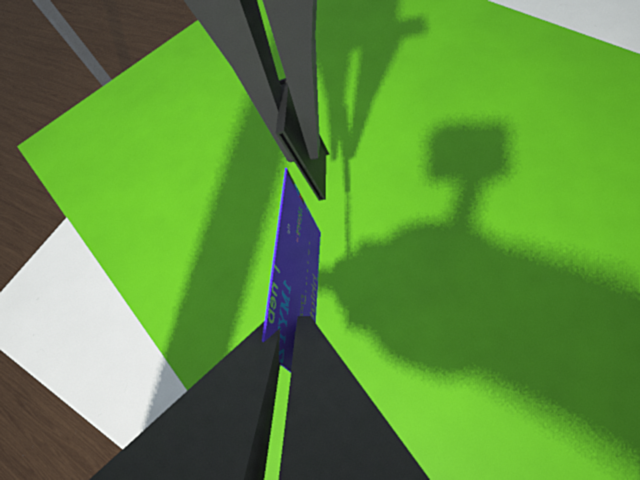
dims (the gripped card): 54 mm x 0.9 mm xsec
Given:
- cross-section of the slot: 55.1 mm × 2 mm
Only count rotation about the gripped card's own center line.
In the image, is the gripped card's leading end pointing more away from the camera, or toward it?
away
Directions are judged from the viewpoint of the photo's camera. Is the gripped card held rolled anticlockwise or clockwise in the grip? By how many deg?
anticlockwise, 18.7°
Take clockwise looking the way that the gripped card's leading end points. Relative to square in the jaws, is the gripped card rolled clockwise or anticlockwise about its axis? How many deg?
anticlockwise, 18.7°
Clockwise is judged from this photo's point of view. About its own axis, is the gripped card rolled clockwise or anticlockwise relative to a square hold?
anticlockwise
